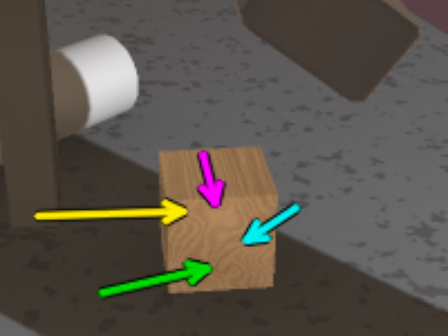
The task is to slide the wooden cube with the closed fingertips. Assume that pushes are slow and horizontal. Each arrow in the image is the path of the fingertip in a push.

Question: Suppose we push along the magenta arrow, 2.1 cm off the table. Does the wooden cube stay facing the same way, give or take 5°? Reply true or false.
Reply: true

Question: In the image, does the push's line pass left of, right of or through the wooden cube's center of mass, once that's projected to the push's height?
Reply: Through it

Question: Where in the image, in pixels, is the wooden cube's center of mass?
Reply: (215, 218)

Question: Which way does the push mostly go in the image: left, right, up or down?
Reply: down

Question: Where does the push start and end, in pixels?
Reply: From (203, 154) to (215, 203)
